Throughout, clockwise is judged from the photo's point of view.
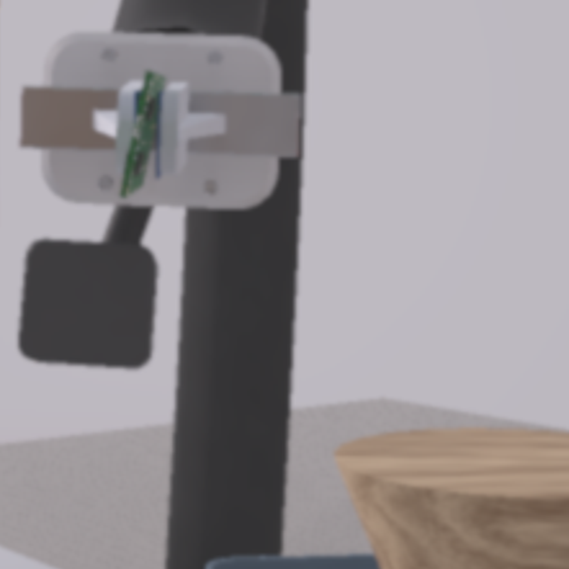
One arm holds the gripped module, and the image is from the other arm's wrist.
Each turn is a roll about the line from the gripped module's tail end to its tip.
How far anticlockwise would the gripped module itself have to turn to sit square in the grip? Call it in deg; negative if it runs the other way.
10
